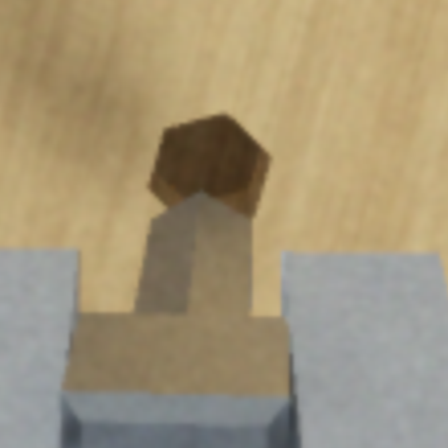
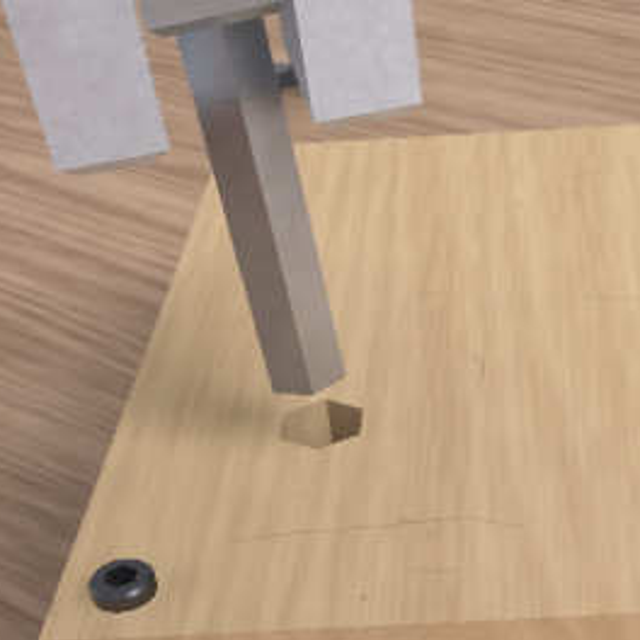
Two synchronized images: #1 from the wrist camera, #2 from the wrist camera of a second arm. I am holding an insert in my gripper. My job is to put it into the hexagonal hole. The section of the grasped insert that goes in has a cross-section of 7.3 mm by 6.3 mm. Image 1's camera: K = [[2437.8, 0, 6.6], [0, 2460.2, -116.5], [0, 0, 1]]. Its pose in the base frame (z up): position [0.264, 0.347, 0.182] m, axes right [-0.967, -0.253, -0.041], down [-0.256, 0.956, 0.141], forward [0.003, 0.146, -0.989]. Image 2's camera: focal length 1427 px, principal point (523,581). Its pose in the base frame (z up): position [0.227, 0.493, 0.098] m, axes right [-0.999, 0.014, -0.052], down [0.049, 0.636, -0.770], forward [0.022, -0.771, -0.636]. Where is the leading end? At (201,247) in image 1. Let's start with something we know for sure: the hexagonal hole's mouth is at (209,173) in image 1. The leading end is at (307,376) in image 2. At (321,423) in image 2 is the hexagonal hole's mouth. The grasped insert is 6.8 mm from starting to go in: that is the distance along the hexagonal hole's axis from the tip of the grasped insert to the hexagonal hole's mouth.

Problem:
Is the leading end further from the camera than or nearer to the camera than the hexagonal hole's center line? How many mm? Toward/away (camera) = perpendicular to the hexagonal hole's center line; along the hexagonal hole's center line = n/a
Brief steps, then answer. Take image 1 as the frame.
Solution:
Image 1: leading end at (201,247), hexagonal hole at (209,173)
Image 2: leading end at (307,376), hexagonal hole at (321,423)
Let g be the gap along the axis, d the offset away from image 1's camera, and s the offset to the right in image 1
s ≈ -1.2 mm
In image 1 it looks 4.4 mm out along the axis: 0.26 g + 0.97 d + 0.01 s = 4.4
In image 2 it looks 4.1 mm out along the axis: 0.85 g - 0.52 d + 0.12 s = 4.1
Solving: g = 6.7 mm, d = 2.8 mm
Answer: Further, 2.8 mm

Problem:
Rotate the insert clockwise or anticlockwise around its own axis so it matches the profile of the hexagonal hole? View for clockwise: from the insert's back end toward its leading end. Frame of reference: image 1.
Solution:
Clockwise

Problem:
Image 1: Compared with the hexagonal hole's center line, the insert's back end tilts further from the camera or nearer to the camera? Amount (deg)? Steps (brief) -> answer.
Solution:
If it were straight, the insert would be seen about 17° from end-on
It's seen about 15° from end-on
Its back end leans 17 - 15 = 2° nearer to the camera, so its leading end points further from the camera
Answer: Nearer, 2 deg
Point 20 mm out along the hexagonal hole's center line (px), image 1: (224,264)
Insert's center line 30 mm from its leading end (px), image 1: (185,404)
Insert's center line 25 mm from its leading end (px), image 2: (234,88)
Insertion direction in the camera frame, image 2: [0.05, 0.77, 0.64]
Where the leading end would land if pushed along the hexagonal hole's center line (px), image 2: (318,442)
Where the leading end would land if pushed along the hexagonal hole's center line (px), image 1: (197,217)

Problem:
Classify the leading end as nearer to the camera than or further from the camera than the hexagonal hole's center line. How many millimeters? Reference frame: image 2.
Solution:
Nearer, 3.0 mm
